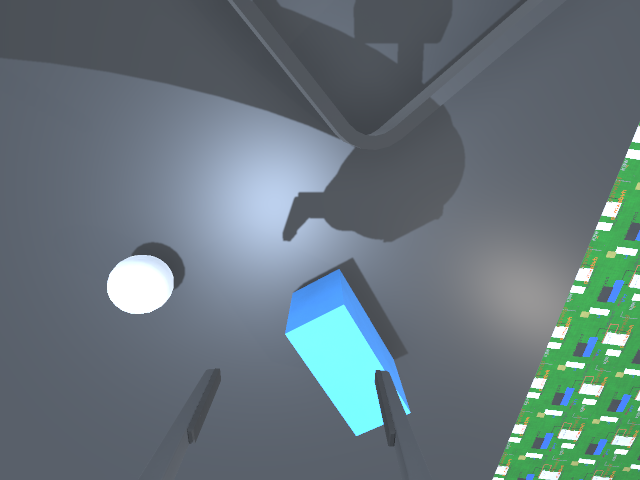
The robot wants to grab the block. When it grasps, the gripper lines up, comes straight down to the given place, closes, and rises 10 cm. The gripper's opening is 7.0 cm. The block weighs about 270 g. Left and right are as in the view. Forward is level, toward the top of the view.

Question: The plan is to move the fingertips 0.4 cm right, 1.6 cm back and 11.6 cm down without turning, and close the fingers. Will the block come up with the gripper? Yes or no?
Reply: No

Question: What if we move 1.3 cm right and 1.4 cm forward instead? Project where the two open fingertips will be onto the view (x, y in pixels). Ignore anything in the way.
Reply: (247, 347) and (406, 348)

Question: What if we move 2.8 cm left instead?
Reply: (159, 373) and (313, 375)
